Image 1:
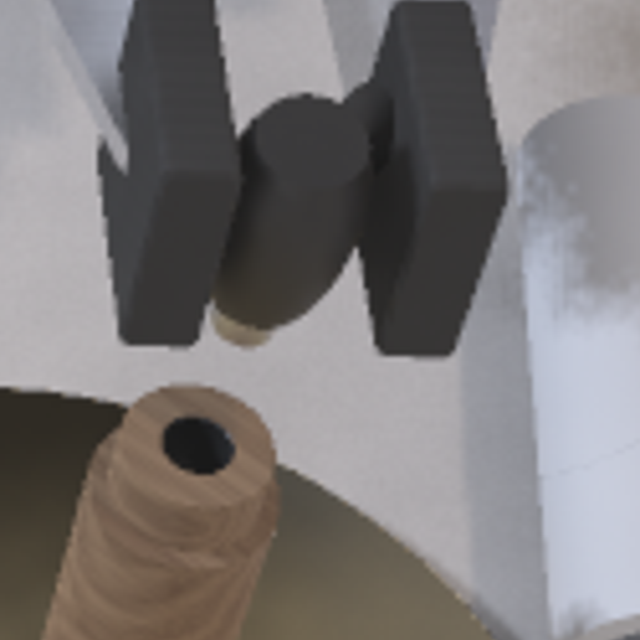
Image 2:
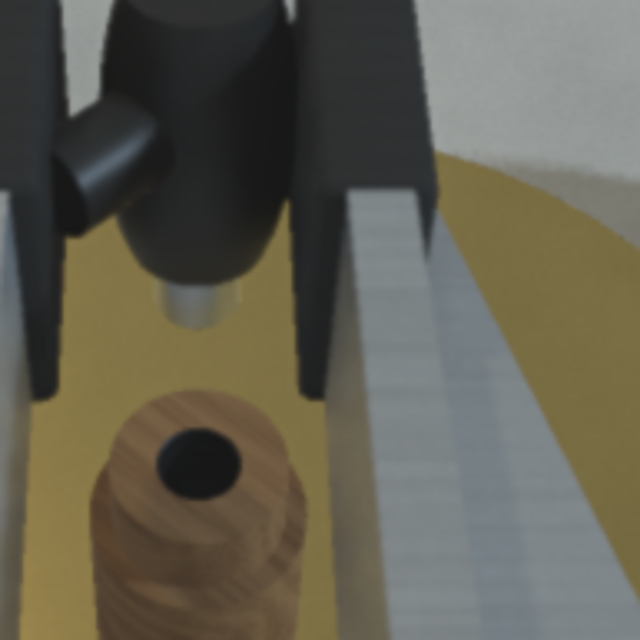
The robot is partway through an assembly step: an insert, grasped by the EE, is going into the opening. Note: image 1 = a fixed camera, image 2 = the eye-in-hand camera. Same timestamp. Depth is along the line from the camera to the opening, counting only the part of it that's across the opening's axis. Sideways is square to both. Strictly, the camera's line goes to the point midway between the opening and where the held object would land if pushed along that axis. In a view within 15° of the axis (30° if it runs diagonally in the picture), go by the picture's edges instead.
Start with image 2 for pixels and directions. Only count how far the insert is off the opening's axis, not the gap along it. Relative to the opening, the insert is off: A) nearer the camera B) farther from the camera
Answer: B
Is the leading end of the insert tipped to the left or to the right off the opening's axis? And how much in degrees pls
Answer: 0°
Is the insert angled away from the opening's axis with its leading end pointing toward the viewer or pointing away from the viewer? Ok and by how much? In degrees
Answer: Toward, 7°
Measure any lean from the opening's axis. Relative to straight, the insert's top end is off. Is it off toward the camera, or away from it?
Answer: away
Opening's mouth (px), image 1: [197, 445]
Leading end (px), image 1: [243, 320]
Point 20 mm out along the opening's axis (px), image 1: [235, 320]
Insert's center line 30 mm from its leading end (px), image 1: [310, 145]
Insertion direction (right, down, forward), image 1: [-0.03, 0.64, 0.77]
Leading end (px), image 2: [197, 300]
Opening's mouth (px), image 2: [198, 463]
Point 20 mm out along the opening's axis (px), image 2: [200, 325]
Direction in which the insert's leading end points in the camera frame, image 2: [-0.01, 0.76, 0.65]
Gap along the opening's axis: 21.7 mm
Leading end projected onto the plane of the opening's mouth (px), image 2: [195, 451]
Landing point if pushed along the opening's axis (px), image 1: [201, 455]
